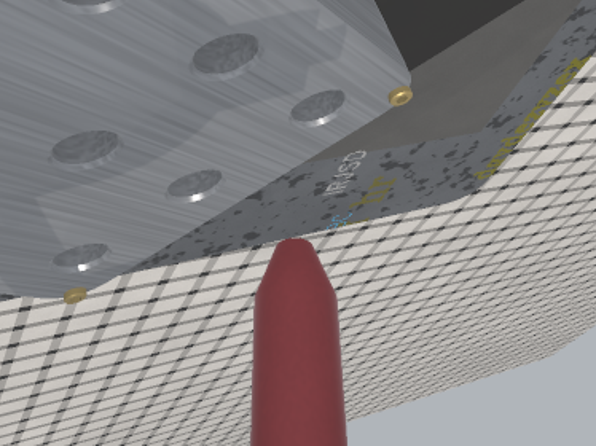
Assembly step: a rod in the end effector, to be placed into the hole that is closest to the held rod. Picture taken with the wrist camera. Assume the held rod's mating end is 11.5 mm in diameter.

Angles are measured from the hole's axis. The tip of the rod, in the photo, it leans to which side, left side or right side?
right
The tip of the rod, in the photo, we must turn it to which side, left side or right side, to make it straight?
left
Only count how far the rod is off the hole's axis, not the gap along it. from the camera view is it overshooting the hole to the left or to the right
to the right
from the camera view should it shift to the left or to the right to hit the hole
to the left
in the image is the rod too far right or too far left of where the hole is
too far right
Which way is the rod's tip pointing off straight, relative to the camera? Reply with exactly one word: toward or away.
away
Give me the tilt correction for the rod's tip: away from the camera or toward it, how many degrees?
Toward the camera, 11°
